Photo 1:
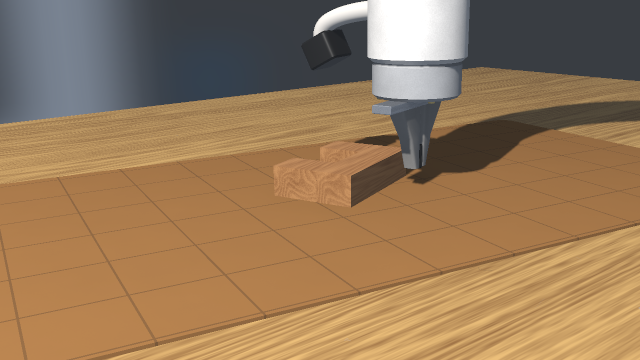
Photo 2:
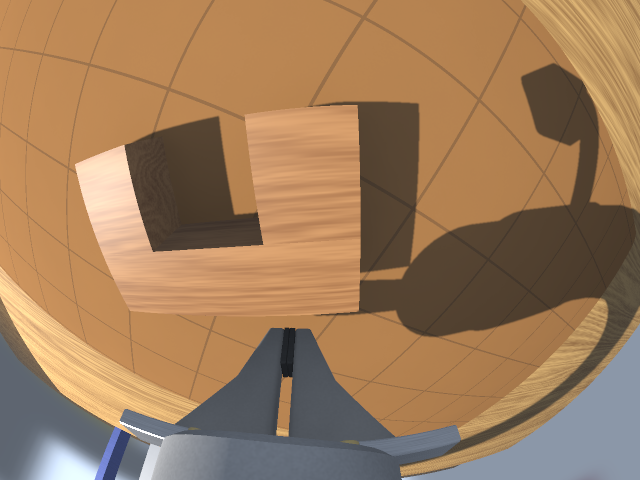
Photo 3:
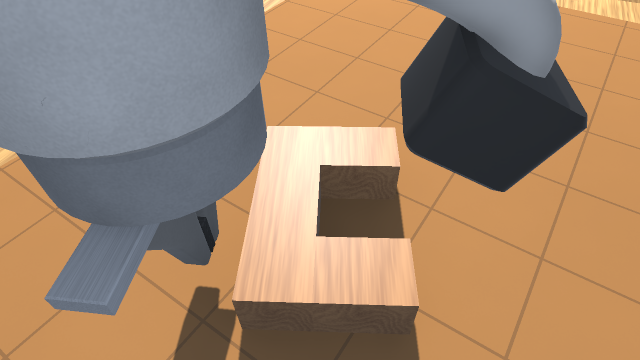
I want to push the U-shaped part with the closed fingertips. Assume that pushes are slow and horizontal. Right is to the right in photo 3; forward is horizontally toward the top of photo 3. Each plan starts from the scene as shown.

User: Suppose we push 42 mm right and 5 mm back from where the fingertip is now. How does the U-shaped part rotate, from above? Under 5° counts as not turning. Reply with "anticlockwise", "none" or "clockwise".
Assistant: anticlockwise

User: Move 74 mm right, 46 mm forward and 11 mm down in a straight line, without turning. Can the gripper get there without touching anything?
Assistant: No.

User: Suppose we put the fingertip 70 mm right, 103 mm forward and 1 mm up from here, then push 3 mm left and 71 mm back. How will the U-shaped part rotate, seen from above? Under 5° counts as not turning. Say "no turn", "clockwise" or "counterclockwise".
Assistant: clockwise
